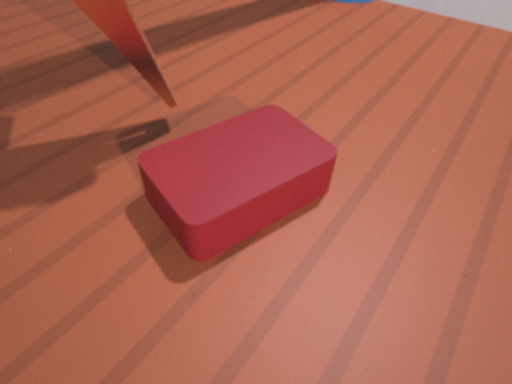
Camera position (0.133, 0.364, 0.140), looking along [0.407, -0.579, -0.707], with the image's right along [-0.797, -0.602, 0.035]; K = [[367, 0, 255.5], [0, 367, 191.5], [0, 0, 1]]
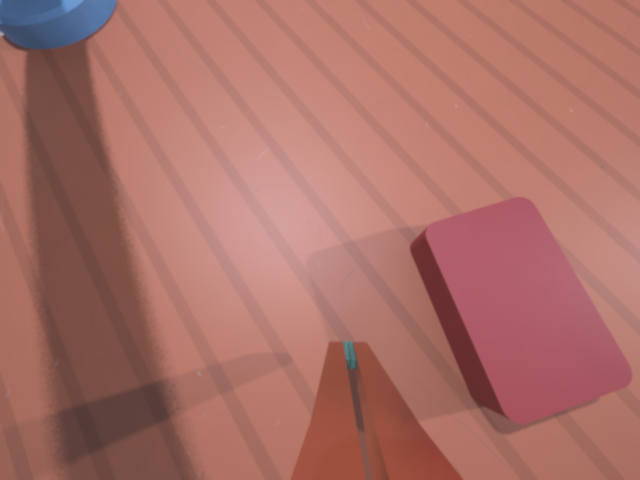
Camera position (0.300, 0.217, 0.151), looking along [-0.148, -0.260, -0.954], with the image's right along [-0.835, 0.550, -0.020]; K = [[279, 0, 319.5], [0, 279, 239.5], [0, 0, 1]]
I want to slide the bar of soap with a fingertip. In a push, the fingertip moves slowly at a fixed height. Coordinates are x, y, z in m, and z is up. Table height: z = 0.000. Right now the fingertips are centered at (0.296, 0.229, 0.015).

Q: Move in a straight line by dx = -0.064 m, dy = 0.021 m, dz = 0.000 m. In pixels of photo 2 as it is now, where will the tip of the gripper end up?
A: (484, 305)

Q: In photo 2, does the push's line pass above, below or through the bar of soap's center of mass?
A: Through it

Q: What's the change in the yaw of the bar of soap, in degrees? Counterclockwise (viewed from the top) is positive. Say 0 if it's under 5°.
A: 0
